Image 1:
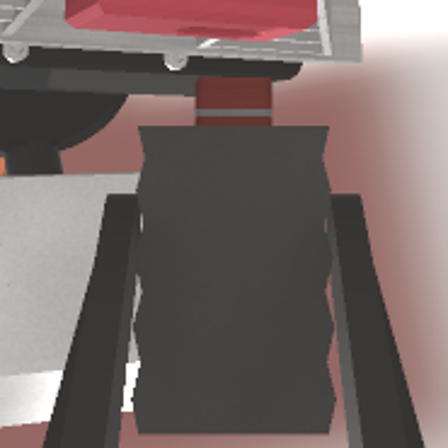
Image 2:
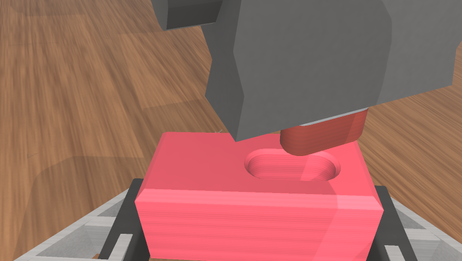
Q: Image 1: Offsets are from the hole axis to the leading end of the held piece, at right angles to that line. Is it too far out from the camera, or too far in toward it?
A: Too far out from the camera, 3.8 mm.

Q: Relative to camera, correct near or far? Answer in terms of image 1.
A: Near

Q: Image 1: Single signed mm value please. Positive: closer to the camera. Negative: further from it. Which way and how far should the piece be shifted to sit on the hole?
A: 3.8

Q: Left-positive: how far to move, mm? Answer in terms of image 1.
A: 2.0 mm
